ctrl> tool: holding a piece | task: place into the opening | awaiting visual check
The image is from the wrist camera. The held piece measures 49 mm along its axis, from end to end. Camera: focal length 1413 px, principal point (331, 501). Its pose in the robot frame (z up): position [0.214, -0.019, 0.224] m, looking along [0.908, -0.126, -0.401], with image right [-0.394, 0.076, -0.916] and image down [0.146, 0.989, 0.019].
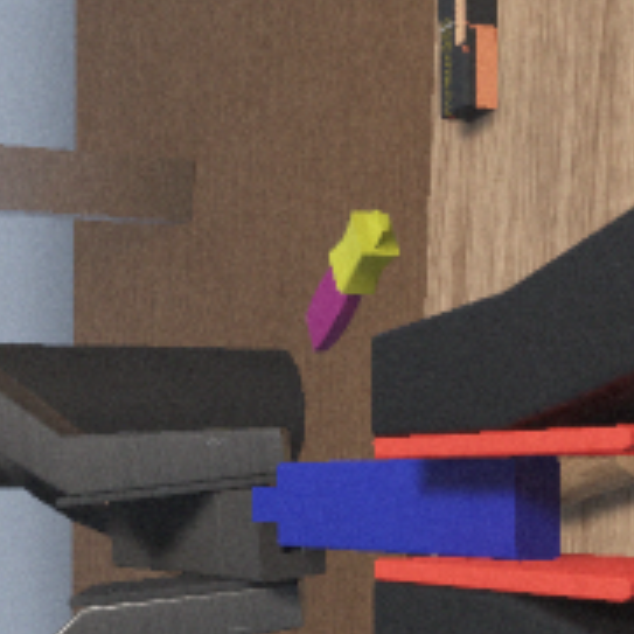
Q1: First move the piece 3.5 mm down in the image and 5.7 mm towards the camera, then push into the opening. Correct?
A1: No. That move goes the wrong way. Roll the piece 4° counterclockwise, as seen from its back end. Move the piece 3.5 mm down in the image and 5.7 mm away from the camera. Then guide it straight in.
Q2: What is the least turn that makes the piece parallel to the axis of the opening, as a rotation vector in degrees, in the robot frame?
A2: [0, 0, 0]
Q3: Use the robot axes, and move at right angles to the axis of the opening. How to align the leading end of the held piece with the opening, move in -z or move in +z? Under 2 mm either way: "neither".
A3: -z
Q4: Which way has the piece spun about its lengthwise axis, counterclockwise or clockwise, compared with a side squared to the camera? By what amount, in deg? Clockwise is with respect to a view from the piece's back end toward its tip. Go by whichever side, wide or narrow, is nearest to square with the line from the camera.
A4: Hard to tell from this view: probably between 6° clockwise and 23° counterclockwise. I'd look again from closer, or from another side.
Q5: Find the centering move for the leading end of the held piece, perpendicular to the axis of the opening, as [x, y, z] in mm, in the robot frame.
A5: [1.5, 3.6, -5.4]
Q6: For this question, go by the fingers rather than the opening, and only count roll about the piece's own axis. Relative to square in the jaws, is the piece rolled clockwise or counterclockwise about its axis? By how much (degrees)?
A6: Hard to tell from this view: probably between 25° clockwise and 4° counterclockwise. A closer look or another angle would help.
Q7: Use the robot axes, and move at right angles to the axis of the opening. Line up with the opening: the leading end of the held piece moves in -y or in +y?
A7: +y
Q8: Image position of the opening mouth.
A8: (291, 533)
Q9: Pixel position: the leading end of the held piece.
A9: (260, 503)
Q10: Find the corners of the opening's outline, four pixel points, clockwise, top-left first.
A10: (279, 515), (300, 512), (303, 550), (282, 553)
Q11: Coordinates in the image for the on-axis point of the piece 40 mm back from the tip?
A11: (472, 507)
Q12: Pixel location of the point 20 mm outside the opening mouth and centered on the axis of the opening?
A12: (386, 537)
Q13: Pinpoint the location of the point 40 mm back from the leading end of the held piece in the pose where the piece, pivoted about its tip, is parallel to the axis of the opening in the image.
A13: (472, 507)
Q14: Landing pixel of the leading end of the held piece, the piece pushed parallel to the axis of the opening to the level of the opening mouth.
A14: (252, 503)
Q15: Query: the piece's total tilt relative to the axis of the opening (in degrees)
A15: 0°
